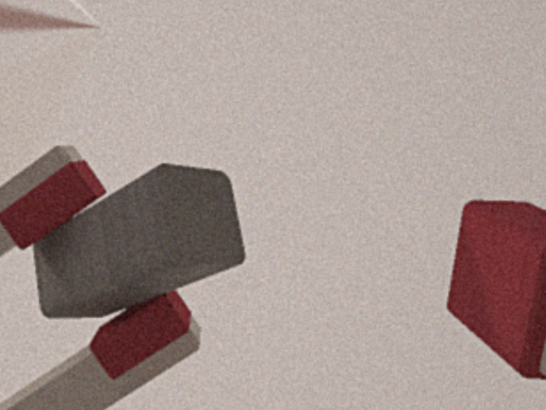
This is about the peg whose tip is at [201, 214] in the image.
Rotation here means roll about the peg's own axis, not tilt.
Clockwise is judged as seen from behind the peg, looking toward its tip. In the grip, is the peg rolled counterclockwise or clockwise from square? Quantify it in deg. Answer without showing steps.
Counterclockwise, 31 deg
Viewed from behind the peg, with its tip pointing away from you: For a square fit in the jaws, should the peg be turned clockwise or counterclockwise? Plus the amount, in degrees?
Clockwise, 31 deg
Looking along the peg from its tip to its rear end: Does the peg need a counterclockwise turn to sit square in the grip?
Yes
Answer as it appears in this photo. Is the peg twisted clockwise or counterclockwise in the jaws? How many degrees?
Clockwise, 31 deg
